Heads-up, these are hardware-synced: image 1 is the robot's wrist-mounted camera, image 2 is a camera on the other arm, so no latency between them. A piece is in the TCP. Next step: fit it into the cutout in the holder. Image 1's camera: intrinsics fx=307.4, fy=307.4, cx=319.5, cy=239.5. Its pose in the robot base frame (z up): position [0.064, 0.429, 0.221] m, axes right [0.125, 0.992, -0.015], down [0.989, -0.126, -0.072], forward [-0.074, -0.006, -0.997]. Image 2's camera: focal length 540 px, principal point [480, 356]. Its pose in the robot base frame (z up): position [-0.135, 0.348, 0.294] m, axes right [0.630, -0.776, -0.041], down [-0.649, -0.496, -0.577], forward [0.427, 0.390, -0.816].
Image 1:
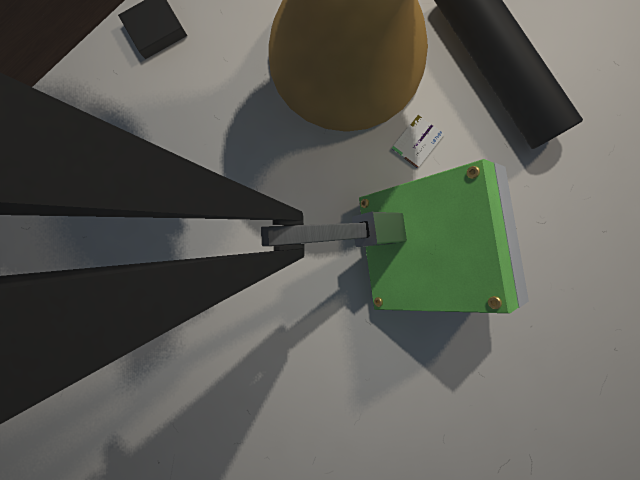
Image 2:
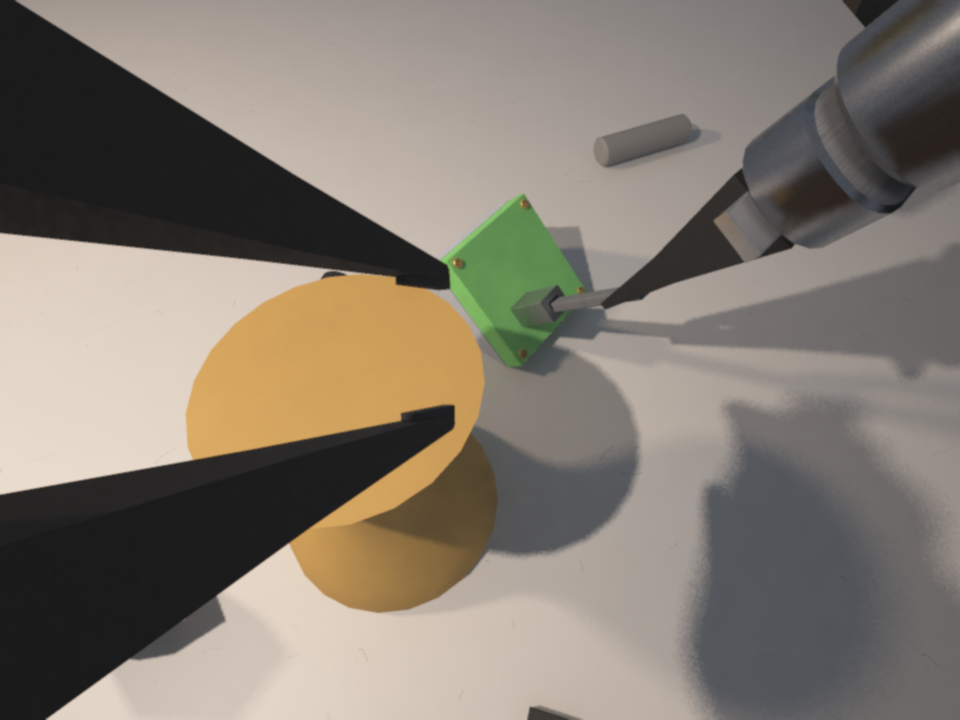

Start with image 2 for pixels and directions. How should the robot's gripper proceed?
Roll the piece 7 degrees counterclockwise, as seen from its rear end. Move the piece 0.9 mm up in the image and 0.7 mm closer to the camera. Then slide it straight in.
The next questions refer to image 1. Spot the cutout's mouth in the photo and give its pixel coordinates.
[364, 229]
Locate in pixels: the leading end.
[362, 230]
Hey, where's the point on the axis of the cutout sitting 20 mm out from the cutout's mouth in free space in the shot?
[339, 230]
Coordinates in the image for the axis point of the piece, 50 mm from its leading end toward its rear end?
[289, 235]
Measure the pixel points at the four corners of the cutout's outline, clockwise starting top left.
[358, 222], [367, 220], [370, 237], [360, 239]
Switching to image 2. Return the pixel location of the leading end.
[557, 304]
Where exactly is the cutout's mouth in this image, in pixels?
[555, 303]
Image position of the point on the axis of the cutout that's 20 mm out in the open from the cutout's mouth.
[578, 298]
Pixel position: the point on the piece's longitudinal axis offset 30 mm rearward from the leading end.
[594, 298]
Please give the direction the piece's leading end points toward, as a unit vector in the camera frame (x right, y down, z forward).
[-0.56, 0.03, 0.83]
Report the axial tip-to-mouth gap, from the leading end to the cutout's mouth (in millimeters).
0.3 mm
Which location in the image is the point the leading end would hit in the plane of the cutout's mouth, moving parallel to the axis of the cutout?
[556, 304]
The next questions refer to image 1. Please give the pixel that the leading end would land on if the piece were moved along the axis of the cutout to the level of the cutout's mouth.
[362, 230]
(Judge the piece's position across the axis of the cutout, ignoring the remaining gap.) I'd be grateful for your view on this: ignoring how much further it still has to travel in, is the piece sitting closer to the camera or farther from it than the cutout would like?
farther
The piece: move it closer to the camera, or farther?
Closer
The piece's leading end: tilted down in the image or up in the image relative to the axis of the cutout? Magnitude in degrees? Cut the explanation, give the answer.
up, 1 degree
